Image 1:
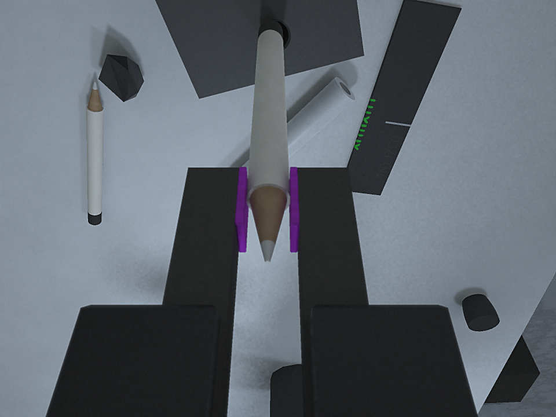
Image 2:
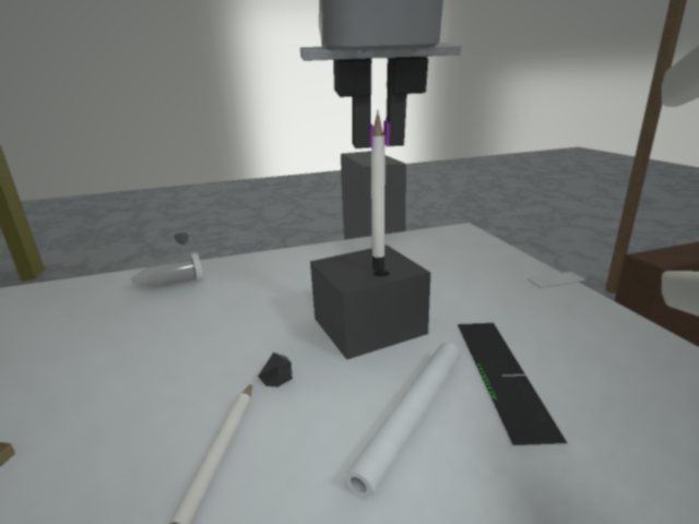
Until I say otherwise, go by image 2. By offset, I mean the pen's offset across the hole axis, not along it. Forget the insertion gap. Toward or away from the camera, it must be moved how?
Toward the camera
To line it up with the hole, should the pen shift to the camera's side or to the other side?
the camera's side
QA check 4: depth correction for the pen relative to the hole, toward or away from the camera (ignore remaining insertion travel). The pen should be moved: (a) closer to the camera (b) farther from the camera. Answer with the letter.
a
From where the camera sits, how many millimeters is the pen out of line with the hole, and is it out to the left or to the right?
2.1 mm, to the left
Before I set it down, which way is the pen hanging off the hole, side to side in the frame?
Left
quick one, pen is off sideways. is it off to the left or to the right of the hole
to the left
